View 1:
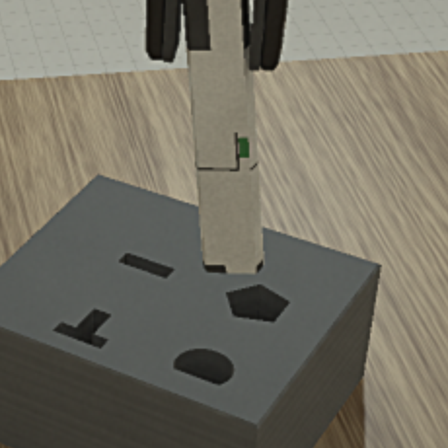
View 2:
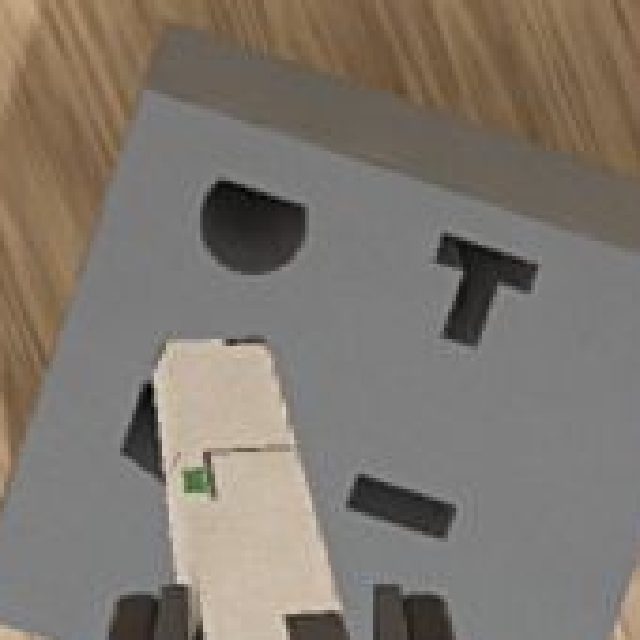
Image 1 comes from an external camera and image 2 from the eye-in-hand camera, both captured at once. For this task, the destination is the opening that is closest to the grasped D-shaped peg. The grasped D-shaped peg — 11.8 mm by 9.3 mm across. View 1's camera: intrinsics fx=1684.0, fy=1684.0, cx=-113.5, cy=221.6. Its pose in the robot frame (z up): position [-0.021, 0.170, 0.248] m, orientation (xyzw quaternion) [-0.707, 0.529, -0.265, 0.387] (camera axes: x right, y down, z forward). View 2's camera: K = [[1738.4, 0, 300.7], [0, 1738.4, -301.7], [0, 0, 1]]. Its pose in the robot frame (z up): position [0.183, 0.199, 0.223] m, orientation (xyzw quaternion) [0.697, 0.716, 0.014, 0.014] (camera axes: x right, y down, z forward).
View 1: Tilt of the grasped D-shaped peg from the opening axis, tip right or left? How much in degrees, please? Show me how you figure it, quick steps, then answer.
Tip at [233, 265]
50 mm back along its center line: [218, 40]
If it were straight, that would be at [256, 41]
The difference has a component of 37.3 px left
At about 5.6 px/mm, that's 37.3 / 5.6 = 6.7 mm
Its rear end leans asin(6.7 / 50) = 8° that way, so its tip points right
So: 8° right
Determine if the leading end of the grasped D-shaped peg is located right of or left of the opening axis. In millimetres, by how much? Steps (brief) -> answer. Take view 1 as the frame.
Tip at [233, 265], opening at [203, 367]
Gap along the axis ≈ 20.2 mm
Pushed straight in, it lands at [225, 345]
Its miss has a component of 19.8 px right
Scale that way ≈ 5.02 px/mm
Offset = 19.8 / 5.02 = 3.9 mm
So: 3.9 mm right
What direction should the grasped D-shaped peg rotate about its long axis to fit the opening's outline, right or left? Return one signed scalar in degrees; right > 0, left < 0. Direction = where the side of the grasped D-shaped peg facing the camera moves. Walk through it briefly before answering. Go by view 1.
Across its tip, its midline runs from [207, 265] to [260, 266]
Matched to the opening, that would run from [209, 260] to [258, 271]
So it's rolled about 19° right
So: -19
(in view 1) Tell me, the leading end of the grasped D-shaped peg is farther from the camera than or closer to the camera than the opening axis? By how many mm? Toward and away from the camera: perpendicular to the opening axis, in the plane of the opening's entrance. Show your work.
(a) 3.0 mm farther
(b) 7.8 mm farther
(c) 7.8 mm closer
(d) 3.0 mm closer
View 1: tip at [233, 265], opening at [203, 367]
View 2: tip at [213, 370], opening at [253, 221]
Let g be the gap along the axis, d the offset away from view 1's camera, and s the offset to the right in view 1
s ≈ 3.9 mm
In view 1 it looks 20.6 mm out along the axis: 0.78 g + 0.63 d = 20.6
In view 2 it looks 14.5 mm out along the axis: 0.33 g + 0.94 d + 0.14 s = 14.5
Solving: g = 20.1 mm, d = 7.8 mm
So: b
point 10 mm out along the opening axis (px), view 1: [207, 328]
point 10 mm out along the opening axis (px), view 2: [250, 253]
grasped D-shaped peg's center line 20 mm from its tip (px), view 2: [231, 464]
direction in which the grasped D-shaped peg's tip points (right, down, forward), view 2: [-0.13, -0.03, 0.99]
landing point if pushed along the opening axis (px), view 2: [222, 293]
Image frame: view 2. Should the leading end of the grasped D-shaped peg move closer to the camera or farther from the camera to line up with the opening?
closer
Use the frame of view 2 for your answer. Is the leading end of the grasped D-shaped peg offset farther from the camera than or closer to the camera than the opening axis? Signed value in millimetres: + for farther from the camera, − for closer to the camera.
8.4
